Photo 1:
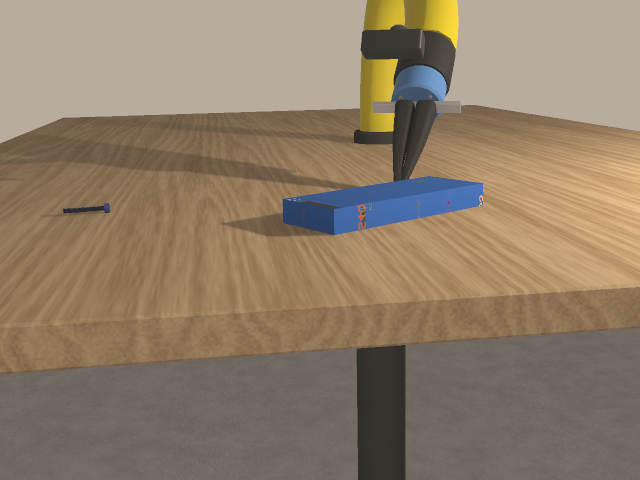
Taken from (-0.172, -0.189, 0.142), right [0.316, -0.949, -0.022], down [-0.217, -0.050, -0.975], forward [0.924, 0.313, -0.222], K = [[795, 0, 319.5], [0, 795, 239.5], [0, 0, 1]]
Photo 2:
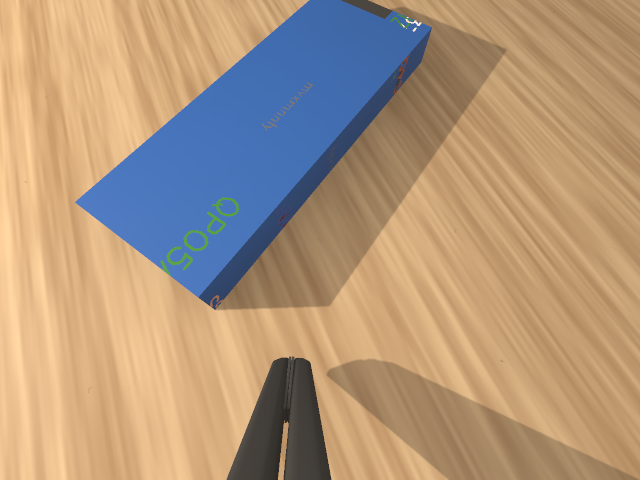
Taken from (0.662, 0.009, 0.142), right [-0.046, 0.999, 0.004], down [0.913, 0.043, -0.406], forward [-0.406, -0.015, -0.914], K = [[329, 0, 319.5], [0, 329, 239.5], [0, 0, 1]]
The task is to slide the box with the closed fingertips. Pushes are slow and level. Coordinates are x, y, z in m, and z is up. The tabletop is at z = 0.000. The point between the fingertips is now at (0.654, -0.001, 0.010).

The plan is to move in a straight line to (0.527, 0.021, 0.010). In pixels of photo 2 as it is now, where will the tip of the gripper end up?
(353, 110)

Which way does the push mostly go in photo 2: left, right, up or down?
up

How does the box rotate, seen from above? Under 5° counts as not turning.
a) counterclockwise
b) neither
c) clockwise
a
